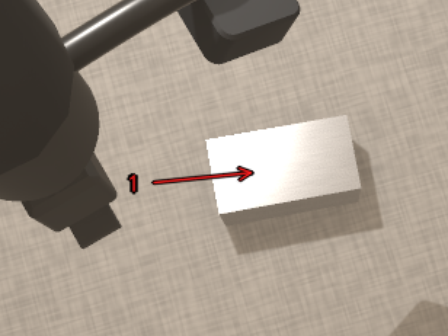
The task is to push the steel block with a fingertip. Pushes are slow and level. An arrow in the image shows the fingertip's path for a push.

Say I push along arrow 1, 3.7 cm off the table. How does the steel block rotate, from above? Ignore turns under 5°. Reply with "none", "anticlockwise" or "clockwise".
none
